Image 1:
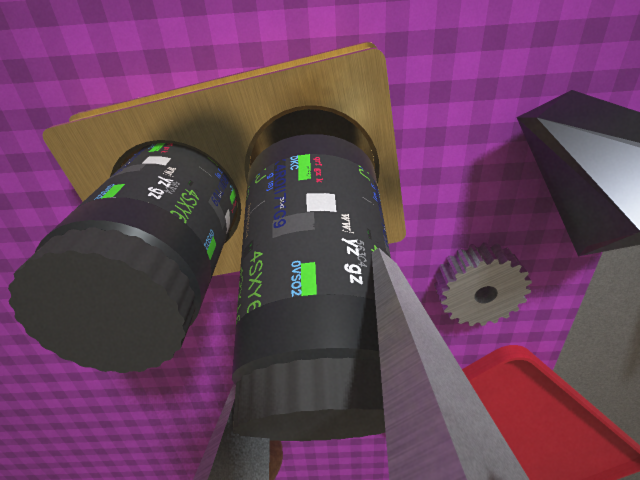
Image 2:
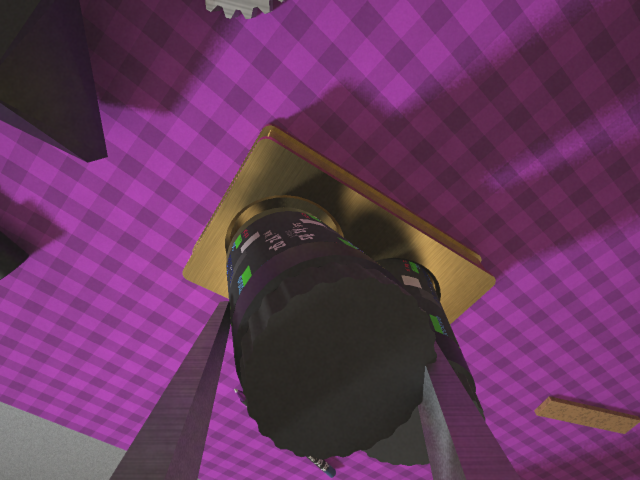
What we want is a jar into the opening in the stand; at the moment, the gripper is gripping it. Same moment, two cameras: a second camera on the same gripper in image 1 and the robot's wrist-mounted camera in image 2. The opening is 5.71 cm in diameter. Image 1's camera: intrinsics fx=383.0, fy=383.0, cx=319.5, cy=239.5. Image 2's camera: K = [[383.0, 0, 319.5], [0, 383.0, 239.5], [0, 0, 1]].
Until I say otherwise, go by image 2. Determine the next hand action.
Tilt the jar's tail end 11° left and 19° away from the camera, pivoting on its leading end. Then push it straight in.
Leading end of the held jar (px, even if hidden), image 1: (311,181)
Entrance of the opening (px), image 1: (312,174)
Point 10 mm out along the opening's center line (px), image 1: (311,183)
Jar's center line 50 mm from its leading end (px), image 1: (317,283)
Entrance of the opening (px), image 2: (285,249)
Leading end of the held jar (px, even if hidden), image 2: (282,261)
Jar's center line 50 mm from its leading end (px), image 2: (305,301)
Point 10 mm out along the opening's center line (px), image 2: (284,260)
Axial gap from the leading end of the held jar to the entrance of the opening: 9.6 mm
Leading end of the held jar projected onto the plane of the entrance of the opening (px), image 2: (284,250)
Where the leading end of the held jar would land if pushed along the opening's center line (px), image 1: (312,172)
